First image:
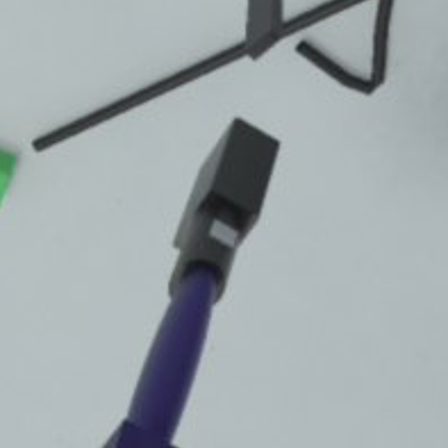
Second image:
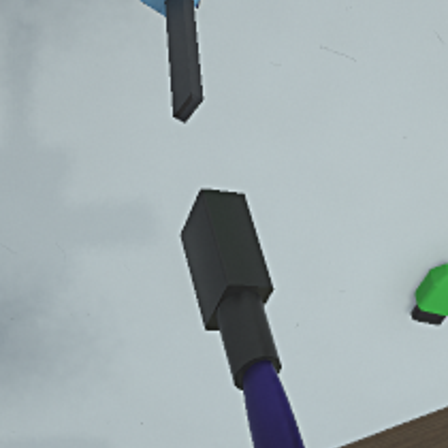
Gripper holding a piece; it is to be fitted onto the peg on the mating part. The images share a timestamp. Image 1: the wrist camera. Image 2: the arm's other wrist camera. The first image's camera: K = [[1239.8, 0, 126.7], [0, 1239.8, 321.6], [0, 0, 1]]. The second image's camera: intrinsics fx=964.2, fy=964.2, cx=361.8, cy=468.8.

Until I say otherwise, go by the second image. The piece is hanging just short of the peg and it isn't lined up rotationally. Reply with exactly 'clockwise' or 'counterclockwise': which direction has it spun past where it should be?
counterclockwise
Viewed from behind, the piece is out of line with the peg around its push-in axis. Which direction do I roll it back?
Clockwise
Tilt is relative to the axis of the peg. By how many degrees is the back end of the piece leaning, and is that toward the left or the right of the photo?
8°, toward the right.
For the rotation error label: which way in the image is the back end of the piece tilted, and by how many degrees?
Right, 8°
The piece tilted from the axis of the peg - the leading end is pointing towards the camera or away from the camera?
towards
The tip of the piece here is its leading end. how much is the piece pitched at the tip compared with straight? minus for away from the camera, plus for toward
+6°
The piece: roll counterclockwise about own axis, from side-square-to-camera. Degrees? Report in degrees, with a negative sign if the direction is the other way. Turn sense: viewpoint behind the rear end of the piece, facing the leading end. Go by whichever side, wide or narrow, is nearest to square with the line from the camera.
-30
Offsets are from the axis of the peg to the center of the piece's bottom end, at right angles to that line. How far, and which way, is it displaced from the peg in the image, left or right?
2 mm right
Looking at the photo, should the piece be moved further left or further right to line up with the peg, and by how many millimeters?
Further left, 2 mm
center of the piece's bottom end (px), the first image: [239, 155]
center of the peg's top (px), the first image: [262, 48]
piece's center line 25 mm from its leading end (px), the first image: [201, 273]
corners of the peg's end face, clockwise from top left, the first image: [249, 54], [270, 36], [276, 41], [254, 59]
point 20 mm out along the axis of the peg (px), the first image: [257, 137]
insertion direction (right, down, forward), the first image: [0.11, -0.72, 0.68]
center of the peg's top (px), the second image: [188, 110]
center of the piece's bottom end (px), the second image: [211, 214]
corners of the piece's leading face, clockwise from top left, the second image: [200, 186], [245, 192], [222, 239], [178, 235]
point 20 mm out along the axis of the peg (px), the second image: [196, 200]
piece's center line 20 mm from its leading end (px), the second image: [244, 327]
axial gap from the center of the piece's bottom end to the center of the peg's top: 0.023 m
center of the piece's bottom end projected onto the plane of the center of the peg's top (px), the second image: [201, 107]
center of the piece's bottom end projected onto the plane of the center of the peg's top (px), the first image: [247, 49]
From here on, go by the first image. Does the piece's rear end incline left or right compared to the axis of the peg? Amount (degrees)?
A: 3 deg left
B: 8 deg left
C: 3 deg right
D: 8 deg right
B
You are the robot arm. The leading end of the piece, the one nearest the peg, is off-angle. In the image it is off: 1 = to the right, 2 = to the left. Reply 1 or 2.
1
